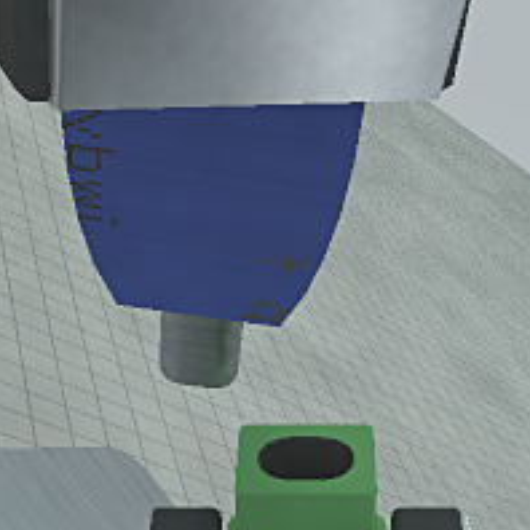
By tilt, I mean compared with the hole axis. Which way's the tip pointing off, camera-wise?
Away from the camera.

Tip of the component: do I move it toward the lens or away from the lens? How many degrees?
Toward the lens, 4°

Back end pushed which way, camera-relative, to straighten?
Away from the camera.

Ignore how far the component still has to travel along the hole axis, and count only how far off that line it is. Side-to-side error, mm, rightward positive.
-8 mm

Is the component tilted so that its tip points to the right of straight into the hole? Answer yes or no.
no

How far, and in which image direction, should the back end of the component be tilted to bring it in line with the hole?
8° to the left

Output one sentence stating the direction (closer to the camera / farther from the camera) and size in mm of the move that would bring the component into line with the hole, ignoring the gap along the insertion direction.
Move it 8 mm closer to the camera.
